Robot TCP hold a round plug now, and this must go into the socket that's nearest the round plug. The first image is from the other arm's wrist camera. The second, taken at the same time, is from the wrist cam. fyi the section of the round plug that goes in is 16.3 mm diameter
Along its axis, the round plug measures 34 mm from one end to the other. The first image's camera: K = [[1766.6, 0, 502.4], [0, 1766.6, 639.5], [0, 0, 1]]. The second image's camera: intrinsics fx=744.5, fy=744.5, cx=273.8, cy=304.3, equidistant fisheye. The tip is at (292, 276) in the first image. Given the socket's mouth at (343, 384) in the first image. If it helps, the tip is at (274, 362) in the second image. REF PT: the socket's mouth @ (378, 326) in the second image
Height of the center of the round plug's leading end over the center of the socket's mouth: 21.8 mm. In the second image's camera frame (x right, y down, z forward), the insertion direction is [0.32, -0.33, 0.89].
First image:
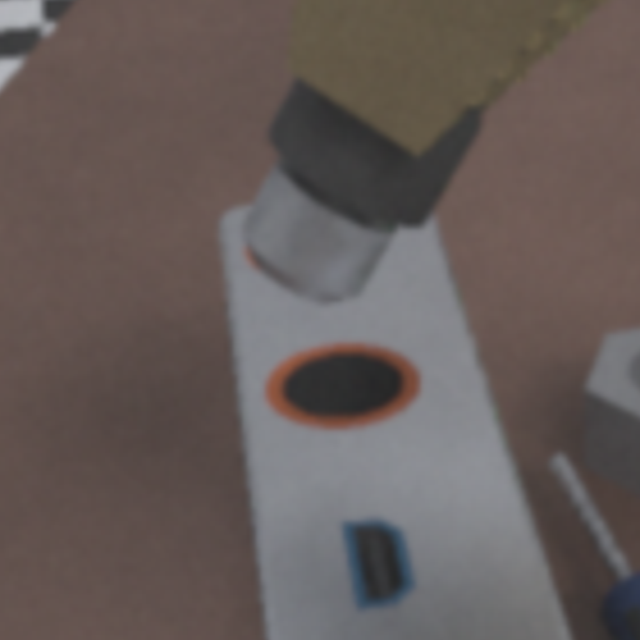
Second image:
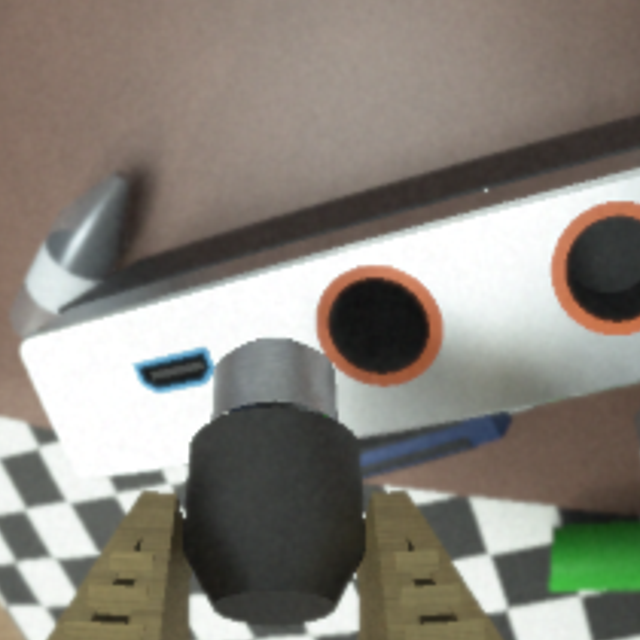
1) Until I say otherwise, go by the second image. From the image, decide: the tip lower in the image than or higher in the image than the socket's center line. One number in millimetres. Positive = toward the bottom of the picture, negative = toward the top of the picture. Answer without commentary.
-2
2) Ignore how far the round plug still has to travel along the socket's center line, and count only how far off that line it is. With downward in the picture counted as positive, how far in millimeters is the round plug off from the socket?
-2 mm
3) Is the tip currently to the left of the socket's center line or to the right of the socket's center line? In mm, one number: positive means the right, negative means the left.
-10
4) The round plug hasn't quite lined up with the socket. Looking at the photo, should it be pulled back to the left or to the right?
It should be pulled back to the right.
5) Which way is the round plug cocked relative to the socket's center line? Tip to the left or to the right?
left
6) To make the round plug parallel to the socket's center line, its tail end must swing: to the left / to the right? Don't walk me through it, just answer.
left
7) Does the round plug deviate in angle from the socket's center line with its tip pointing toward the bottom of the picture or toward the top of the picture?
up
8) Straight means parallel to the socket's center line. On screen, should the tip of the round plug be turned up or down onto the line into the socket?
down
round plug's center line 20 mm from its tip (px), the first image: (372, 132)
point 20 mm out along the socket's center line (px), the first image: (331, 250)
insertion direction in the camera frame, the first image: [0.02, 0.76, 0.66]
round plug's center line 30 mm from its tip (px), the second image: (274, 574)
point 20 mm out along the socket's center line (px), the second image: (349, 380)
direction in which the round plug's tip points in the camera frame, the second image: [0.00, -0.76, 0.65]
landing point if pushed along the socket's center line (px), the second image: (316, 307)
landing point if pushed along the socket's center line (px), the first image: (308, 425)
